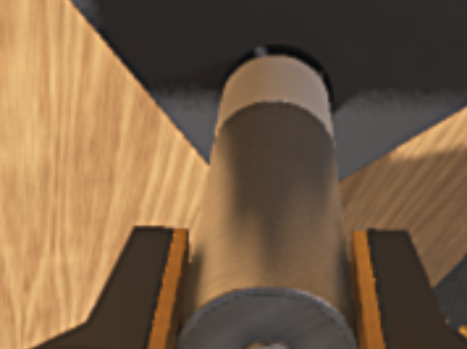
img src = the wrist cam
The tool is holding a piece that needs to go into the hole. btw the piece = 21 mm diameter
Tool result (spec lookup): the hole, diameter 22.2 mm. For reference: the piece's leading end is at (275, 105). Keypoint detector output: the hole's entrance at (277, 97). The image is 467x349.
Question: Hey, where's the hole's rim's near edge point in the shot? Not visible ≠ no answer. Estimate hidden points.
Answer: (278, 44)
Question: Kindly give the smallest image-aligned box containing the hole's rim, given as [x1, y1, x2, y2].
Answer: [221, 44, 332, 146]
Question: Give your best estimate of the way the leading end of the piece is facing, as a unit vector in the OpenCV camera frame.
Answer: [0.02, -0.48, 0.88]
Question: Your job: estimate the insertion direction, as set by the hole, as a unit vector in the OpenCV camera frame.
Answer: [0.02, -0.48, 0.88]
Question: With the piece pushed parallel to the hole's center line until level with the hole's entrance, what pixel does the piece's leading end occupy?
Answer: (275, 97)
